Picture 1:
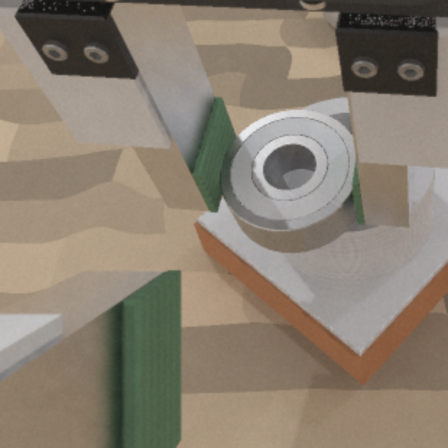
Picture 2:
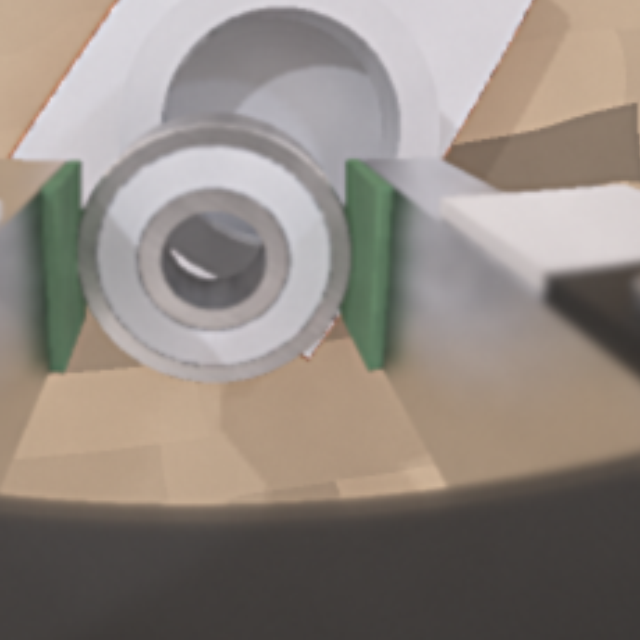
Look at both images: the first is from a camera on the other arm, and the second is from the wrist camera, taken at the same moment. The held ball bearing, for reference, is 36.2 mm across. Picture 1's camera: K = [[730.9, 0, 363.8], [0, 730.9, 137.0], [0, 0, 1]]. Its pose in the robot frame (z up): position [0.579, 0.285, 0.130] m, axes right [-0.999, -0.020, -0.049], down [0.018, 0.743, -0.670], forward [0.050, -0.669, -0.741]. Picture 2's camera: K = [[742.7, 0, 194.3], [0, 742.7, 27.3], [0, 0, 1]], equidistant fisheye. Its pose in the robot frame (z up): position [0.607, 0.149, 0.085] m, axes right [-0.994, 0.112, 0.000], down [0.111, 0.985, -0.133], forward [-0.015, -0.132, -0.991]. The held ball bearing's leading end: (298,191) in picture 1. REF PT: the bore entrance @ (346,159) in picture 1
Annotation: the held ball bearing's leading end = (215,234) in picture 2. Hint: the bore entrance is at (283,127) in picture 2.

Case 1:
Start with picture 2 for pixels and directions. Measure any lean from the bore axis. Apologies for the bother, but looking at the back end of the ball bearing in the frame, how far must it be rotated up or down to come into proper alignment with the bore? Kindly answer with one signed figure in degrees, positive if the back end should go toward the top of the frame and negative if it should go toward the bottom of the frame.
+8.3°
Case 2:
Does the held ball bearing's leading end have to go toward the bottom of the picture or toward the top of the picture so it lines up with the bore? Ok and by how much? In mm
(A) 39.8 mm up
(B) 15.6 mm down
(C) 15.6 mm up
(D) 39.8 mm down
C
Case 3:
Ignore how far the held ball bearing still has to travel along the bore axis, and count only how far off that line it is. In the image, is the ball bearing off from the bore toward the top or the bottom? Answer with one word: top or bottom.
bottom
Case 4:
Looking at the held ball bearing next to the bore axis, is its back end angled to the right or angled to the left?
Left
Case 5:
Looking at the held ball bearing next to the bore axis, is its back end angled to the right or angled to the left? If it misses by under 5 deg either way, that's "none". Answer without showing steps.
none
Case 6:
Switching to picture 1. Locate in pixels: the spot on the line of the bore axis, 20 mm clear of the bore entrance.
(341,110)
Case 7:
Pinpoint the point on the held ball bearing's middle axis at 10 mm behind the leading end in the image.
(291,171)
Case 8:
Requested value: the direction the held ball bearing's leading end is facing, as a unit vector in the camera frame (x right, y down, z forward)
[0.11, 0.56, 0.82]
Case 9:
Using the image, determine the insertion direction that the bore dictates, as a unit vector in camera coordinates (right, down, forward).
[0.05, 0.67, 0.74]
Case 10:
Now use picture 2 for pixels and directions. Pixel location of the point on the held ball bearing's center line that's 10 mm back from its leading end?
(213,256)
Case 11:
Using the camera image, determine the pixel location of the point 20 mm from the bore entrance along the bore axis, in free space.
(302,127)
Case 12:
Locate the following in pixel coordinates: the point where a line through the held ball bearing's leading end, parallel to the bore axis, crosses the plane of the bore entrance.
(214,230)
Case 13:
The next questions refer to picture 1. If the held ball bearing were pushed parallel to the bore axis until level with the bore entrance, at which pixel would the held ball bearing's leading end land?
(300,200)
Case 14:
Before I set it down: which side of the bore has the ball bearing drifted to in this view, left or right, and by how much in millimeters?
Left, 14.3 millimeters
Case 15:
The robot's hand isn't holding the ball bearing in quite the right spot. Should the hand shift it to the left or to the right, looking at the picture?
It should shift it to the right.
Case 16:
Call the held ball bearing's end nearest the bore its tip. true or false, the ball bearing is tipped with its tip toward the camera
false
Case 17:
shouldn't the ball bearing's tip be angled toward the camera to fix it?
yes
